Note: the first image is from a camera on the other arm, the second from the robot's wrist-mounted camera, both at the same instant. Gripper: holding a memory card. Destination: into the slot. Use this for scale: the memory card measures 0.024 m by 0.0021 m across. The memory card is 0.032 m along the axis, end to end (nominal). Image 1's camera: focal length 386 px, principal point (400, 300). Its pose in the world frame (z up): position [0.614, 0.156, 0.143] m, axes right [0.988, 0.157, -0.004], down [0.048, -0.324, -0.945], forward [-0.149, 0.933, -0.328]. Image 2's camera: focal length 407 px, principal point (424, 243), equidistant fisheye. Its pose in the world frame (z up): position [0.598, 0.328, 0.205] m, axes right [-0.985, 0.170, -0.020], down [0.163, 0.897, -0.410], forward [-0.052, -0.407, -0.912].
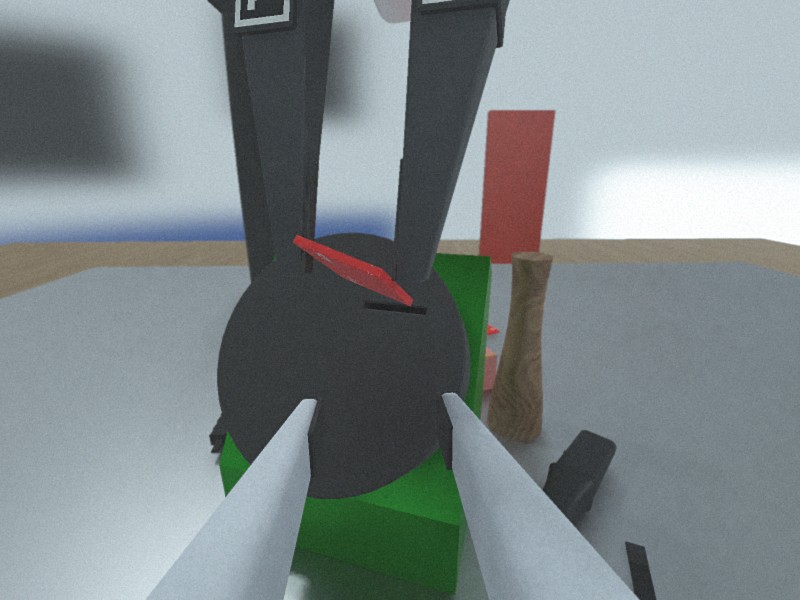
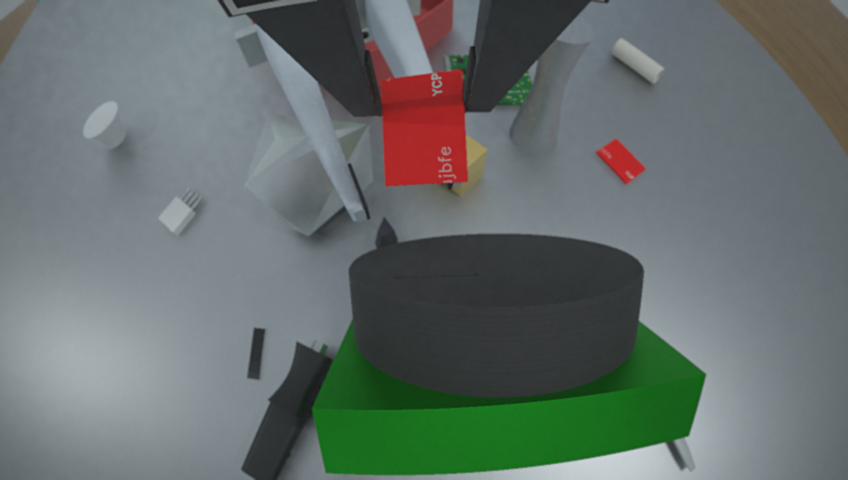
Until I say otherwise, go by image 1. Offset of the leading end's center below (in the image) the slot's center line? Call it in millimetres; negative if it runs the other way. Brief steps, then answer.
Leading end at (377, 288), slot at (394, 307)
Gap along the axis ≈ 26.5 mm
Pushed straight in, it lands at (398, 311)
Its miss has a component of 3.4 px down in the image
Scale that way ≈ 2.58 px/mm
Offset = 3.4 / 2.58 = 1.3 mm
Final answer: 1.3
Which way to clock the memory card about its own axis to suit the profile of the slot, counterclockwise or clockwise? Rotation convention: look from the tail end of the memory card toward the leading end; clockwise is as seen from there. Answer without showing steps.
Counterclockwise
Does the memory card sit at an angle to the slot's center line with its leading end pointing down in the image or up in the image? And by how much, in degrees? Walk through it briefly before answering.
Leading end at (377, 288)
30 mm back along its center line: (339, 257)
If it were straight, that would be at (339, 249)
The difference has a component of 8.6 px down in the image
At about 3.91 px/mm, that's 8.6 / 3.91 = 2.2 mm
Its tail end leans asin(2.2 / 30) = 4° that way, so its leading end points up in the image
Final answer: 4° up
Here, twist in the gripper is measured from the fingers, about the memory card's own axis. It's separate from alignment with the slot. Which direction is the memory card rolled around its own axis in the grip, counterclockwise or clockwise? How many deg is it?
17° clockwise
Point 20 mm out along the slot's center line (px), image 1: (378, 291)
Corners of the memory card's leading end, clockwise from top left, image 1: (346, 272), (413, 300), (410, 306), (343, 278)
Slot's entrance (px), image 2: (435, 275)
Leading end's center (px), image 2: (425, 184)
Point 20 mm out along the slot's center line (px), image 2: (433, 206)
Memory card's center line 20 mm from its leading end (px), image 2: (422, 114)
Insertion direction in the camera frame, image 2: [0.04, 0.98, 0.19]
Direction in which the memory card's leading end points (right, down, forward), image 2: [0.05, 0.99, 0.12]
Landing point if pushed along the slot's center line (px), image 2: (429, 274)
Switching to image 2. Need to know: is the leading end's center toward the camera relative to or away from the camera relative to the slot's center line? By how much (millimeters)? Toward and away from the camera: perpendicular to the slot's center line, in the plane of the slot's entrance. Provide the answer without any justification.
1.0 mm away
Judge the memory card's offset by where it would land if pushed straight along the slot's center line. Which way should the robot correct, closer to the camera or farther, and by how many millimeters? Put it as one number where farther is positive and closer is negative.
-1.0 mm
